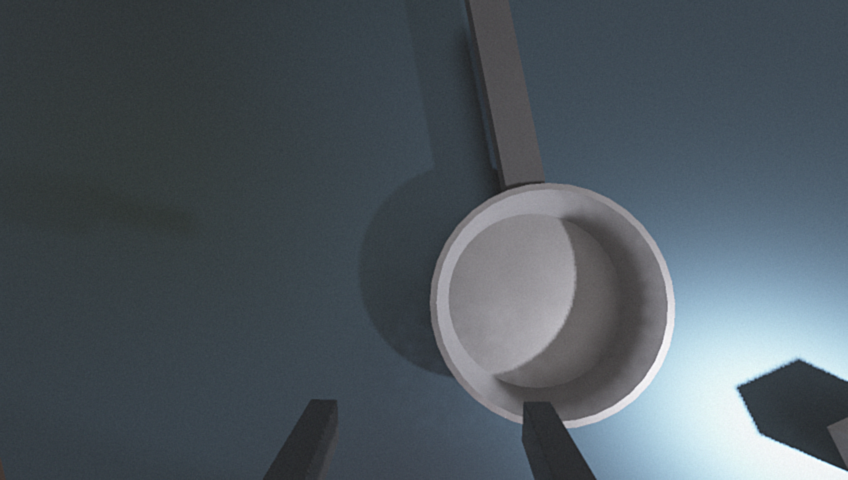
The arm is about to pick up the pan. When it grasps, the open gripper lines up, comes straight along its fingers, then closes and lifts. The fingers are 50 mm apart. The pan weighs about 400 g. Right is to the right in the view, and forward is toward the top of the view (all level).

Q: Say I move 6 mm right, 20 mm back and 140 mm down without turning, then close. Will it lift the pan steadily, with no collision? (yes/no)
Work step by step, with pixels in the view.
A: Open fingertips: (399, 374) and (481, 375)
Their height above the table: 5 mm
Way in: a finger hits the pan at (504, 415).
Answer: no

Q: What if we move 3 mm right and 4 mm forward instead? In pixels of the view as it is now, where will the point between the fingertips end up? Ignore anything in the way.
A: (440, 406)

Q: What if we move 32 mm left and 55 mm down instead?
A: (349, 373)

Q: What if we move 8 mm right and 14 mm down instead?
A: (455, 404)

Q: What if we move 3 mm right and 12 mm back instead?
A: (440, 466)

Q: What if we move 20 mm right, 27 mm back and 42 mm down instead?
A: (485, 457)
